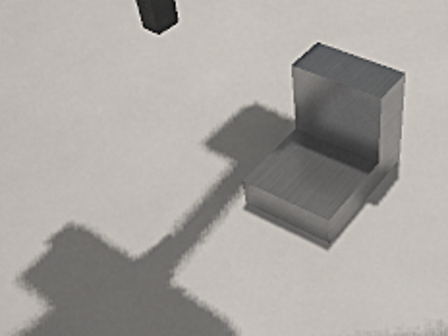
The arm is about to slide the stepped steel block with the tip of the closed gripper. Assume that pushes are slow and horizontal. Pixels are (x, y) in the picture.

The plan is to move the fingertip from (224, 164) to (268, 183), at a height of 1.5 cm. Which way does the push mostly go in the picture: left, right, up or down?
right

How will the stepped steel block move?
It slides, and turns counterclockwise by about 15° (seen from above).
